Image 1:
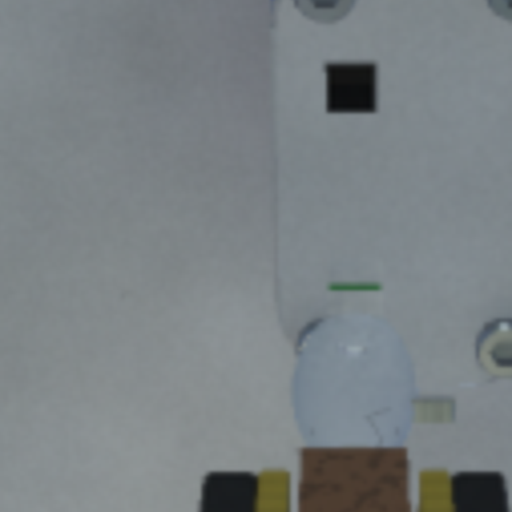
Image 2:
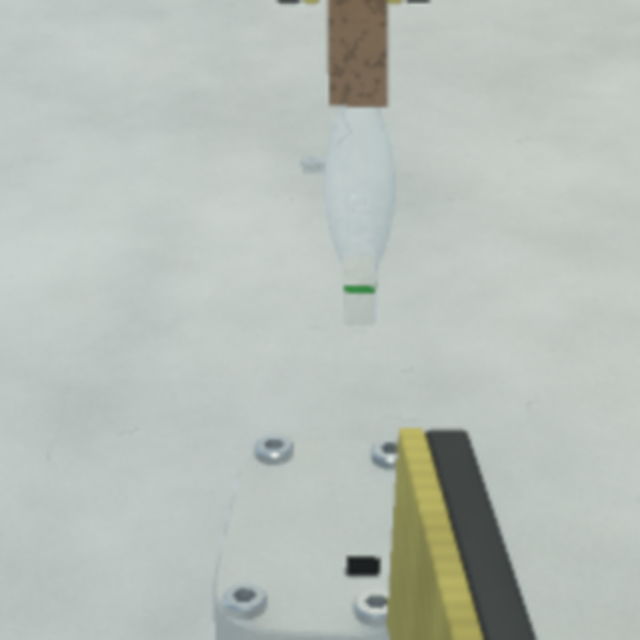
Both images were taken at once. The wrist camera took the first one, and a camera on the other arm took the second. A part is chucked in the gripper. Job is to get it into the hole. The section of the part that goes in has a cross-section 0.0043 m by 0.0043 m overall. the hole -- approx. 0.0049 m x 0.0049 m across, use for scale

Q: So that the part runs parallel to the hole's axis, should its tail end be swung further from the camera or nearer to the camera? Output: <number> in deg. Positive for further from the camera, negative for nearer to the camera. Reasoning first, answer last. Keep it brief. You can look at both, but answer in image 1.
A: If it were straight, the part would be seen about 25° from end-on
It's seen about 23° from end-on
Its tail end leans 25 - 23 = 2° nearer to the camera, so its tip points further from the camera
So: 2
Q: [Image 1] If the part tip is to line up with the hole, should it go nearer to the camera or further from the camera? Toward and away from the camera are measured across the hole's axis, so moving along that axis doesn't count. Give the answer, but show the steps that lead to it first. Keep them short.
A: Image 1: tip at (354,283), hole at (351,88)
Image 2: tip at (360,318), hole at (363,566)
Let g be the gap along the axis, d the offset away from image 1's camera, and s the offset to the right in image 1
s ≈ 0.0 mm
In image 1 it looks 16.3 mm out along the axis: 0.34 g + 0.94 d = 16.3
In image 2 it looks 33.8 mm out along the axis: 0.8 g + 0.61 d + 0.04 s = 33.8
Solving: g = 40.1 mm, d = 2.8 mm
So: nearer
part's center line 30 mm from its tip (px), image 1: (354,448)
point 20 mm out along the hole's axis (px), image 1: (352,162)
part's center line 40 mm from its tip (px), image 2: (358,46)
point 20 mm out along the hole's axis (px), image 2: (361,453)
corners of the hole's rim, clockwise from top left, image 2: (347,555), (380,557), (378,577), (345,575)
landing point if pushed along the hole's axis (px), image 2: (364,554)
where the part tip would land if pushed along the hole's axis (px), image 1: (352,114)
